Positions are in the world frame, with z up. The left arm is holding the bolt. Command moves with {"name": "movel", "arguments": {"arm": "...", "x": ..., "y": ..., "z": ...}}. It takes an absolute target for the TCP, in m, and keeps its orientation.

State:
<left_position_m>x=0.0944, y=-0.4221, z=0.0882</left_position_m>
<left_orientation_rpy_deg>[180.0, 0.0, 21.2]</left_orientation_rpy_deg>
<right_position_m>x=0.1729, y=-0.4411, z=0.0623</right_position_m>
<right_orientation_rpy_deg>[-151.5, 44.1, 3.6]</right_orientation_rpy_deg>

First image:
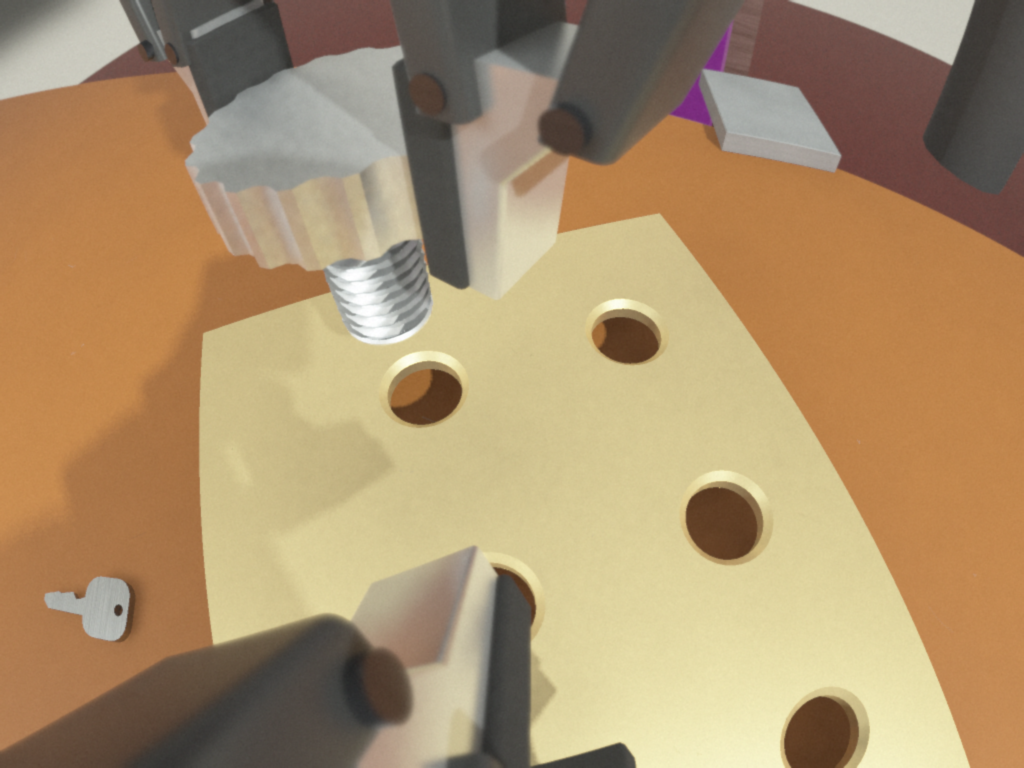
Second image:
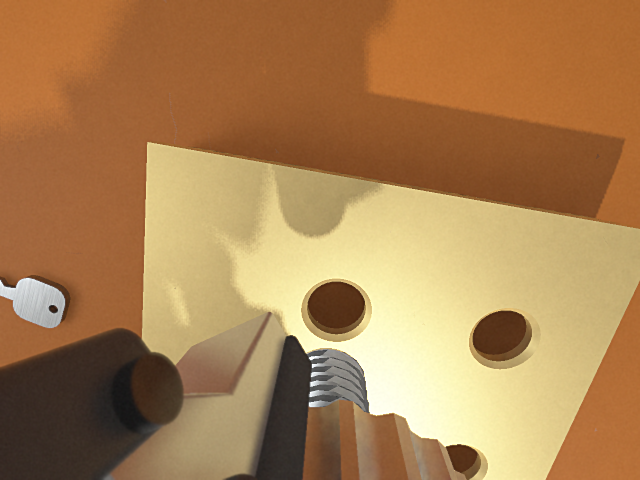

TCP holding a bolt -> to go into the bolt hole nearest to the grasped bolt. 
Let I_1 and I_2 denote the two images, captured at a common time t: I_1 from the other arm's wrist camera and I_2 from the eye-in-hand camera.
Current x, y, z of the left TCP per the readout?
x=0.0944, y=-0.4221, z=0.0882

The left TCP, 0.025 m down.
{"name": "movel", "arguments": {"arm": "left", "x": 0.0944, "y": -0.4221, "z": 0.0632}}

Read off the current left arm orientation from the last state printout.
[180.0, 0.0, 21.2]
